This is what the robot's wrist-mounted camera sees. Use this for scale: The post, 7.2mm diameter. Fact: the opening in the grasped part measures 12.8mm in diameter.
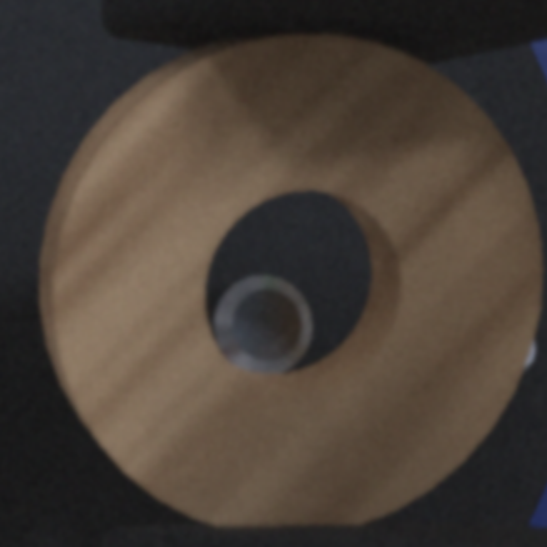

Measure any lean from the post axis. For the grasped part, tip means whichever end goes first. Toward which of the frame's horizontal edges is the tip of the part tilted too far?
Toward the top edge
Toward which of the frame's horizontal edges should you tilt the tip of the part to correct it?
Toward the bottom edge
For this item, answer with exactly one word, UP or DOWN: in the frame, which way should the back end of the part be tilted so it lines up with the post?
UP
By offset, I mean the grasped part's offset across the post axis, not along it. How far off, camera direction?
1.3 mm too close to the camera.
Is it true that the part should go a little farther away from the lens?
Yes
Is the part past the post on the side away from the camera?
No
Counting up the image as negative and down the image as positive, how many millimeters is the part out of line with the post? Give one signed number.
-2.9 mm
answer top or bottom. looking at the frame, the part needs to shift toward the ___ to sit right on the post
bottom
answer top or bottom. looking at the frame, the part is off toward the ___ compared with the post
top
